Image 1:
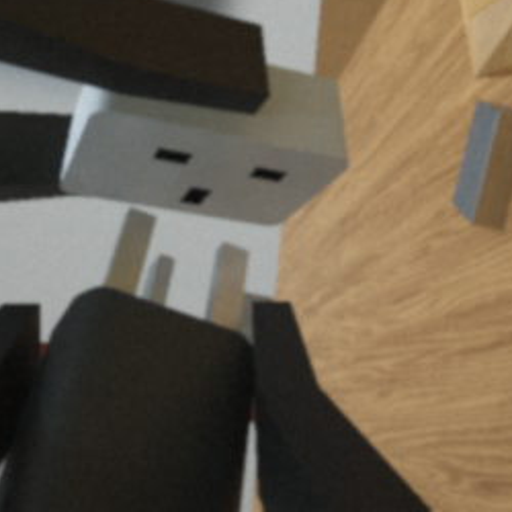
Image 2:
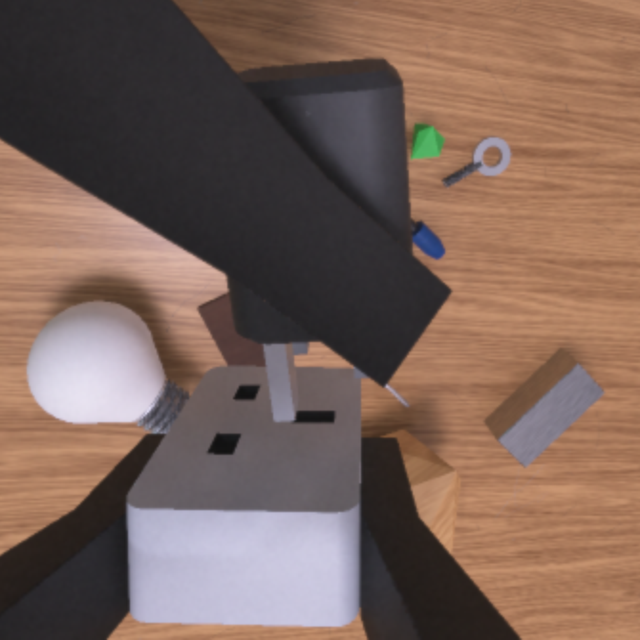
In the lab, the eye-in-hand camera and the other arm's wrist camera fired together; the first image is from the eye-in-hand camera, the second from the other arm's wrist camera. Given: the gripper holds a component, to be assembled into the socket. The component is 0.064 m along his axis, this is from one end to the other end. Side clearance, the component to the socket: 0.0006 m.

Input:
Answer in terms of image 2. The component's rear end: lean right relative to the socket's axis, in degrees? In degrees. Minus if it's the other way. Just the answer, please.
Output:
-6
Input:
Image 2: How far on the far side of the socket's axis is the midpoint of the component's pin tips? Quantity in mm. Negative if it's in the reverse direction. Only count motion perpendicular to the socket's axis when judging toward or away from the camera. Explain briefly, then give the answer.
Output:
Image 2: tip at (338, 375), socket at (279, 416)
Image 1: tip at (173, 248), socket at (206, 183)
Let g be the gap along the axis, d the offset away from image 2's camera, and s the offset to the right in image 2
s ≈ 12.7 mm
In image 2 it looks 7.4 mm out along the axis: 0.89 g + 0.46 d - 0.02 s = 7.4
In image 1 it looks -7.0 mm across the axis (right is positive): 0.97 d - 0.23 s = -7.0
Solving: g = 10.8 mm, d = -4.2 mm
Final answer: -4.2
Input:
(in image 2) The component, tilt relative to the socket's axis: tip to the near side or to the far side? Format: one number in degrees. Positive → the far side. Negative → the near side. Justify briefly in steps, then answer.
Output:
If it were straight, the component would be seen about 66° from end-on
It's seen about 55° from end-on
Its rear end leans 66 - 55 = 11° to the near side, so its tip points to the far side
Final answer: 11
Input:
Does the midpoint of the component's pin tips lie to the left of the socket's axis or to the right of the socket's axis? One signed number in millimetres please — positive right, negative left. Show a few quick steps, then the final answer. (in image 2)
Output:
Tip at (338, 375), socket at (279, 416)
Gap along the axis ≈ 10.8 mm
Pushed straight in, it lands at (338, 424)
Its miss has a component of 58.8 px right
Scale that way ≈ 4.63 px/mm
Offset = 58.8 / 4.63 = 12.7 mm
Final answer: 12.7
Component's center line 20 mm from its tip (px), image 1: (151, 340)
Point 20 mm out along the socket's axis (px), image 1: (202, 275)
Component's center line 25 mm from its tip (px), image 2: (327, 267)
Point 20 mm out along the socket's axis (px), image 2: (279, 327)
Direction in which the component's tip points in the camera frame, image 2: [0.08, 0.96, 0.26]
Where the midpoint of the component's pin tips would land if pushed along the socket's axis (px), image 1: (176, 203)
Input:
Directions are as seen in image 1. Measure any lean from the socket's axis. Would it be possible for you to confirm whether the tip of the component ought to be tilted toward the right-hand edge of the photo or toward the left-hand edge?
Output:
It ought to be tilted toward the left-hand edge.
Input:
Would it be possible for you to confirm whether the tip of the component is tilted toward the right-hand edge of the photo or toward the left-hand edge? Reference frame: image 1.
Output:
It is tilted toward the right-hand edge.
